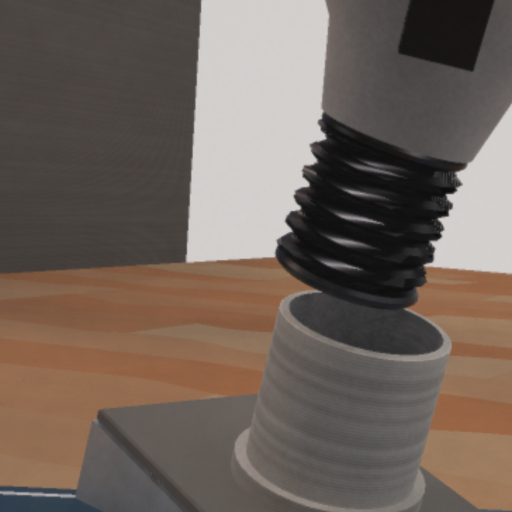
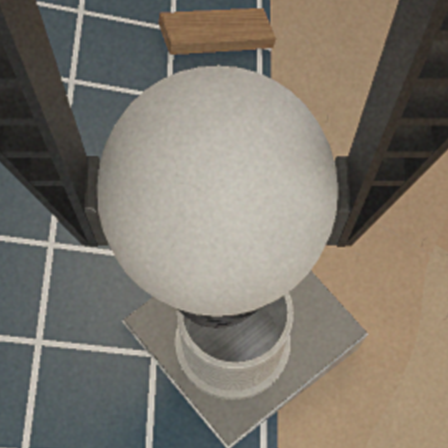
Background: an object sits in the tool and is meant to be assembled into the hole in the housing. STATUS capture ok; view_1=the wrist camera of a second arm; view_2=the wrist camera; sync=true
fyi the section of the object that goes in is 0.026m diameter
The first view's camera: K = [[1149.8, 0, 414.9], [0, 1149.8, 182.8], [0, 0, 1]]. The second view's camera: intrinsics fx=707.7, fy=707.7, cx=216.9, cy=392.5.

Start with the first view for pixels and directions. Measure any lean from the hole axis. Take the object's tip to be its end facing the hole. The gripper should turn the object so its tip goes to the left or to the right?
So the tip goes to the right.
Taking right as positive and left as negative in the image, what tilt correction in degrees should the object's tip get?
6°
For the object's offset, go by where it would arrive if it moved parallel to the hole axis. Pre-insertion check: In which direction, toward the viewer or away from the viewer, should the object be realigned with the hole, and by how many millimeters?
Away from the viewer, 5.1 mm
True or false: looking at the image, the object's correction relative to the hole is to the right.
True
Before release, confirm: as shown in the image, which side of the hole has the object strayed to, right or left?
Left
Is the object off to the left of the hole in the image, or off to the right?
It's off to the left.
